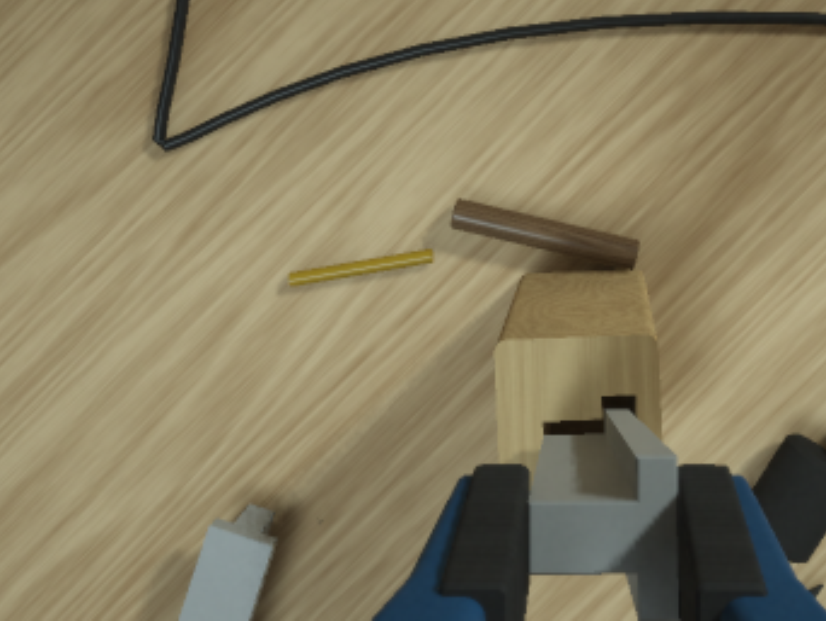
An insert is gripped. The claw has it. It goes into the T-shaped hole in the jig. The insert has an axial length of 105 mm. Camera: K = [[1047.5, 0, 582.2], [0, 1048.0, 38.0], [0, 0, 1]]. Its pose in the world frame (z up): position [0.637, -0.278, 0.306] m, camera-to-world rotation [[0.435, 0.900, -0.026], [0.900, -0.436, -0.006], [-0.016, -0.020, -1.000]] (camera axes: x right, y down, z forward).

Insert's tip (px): (586, 454)
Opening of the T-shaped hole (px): (590, 444)
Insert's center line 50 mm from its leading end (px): (592, 482)
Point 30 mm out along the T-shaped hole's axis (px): (589, 501)
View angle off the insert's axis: 5.3 degrees
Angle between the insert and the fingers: 16.2 degrees
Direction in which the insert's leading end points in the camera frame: [-0.02, 0.28, 0.96]
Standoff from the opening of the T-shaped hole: 5 mm
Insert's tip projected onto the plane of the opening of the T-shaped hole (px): (586, 445)
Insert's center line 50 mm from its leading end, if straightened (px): (582, 565)
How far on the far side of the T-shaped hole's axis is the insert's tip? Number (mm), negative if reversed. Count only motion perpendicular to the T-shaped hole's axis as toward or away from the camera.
0
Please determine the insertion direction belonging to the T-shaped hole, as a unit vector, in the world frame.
[0.00, 0.00, -1.00]
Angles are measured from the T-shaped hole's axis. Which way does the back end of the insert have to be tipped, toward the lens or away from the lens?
Away from the lens
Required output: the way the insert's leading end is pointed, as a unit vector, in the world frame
[0.22, -0.14, -0.96]
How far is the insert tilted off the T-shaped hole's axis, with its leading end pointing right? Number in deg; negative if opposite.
-1.4
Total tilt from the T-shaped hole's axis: 15.4 degrees
